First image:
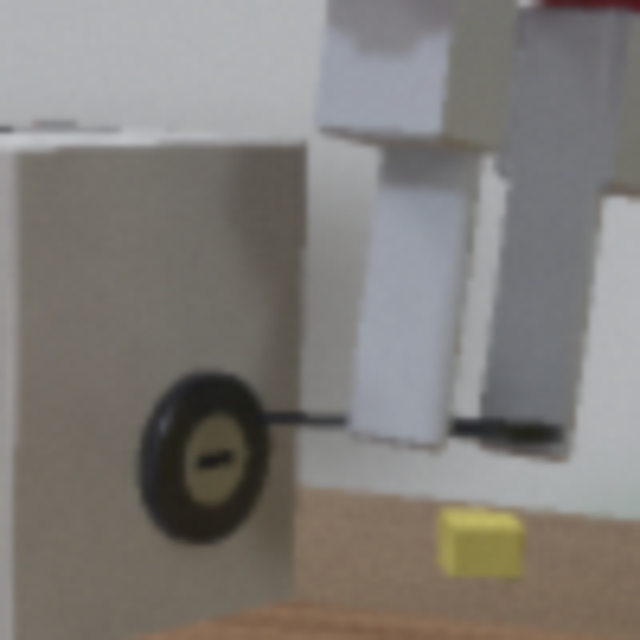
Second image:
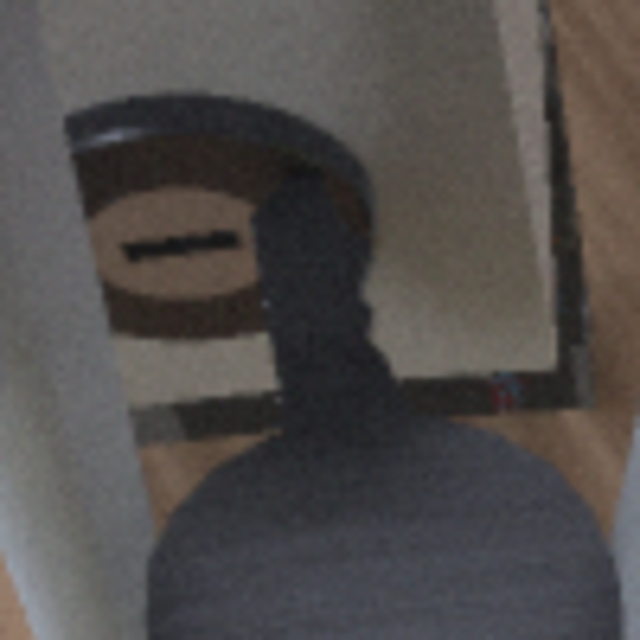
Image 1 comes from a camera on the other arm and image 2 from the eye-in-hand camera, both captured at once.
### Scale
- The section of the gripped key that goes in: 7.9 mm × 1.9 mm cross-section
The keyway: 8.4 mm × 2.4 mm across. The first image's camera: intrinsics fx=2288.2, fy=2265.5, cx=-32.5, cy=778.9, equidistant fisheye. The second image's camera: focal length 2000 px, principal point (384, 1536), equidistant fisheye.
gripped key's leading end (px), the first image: (260, 417)
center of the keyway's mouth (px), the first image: (215, 460)
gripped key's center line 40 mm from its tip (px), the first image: (495, 430)
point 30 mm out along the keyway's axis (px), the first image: (371, 491)
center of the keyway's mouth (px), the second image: (181, 245)
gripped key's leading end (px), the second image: (304, 187)
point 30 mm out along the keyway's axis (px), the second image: (166, 610)
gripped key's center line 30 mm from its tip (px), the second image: (369, 534)
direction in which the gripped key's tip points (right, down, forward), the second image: [-0.15, -0.99, 0.09]
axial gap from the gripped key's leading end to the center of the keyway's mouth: 0.4 mm
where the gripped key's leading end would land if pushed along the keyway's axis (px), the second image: (304, 182)
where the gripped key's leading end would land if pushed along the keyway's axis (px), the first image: (258, 417)

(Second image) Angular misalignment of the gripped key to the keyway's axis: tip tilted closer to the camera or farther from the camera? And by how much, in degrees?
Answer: farther, 7°

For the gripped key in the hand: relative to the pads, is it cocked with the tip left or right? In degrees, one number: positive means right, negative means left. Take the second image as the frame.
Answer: -8

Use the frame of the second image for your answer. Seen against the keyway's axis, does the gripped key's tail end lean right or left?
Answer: right

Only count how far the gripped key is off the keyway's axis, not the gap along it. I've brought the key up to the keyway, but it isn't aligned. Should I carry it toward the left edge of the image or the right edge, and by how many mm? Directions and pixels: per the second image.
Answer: The left edge, 8.2 mm

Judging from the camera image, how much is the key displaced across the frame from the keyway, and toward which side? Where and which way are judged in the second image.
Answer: 8.2 mm toward the right

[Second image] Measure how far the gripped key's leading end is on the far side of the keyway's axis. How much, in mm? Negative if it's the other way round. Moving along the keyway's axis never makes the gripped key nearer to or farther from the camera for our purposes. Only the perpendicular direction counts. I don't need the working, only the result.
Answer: -7.8

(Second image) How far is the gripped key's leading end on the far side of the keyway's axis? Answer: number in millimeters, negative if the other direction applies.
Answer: -7.8
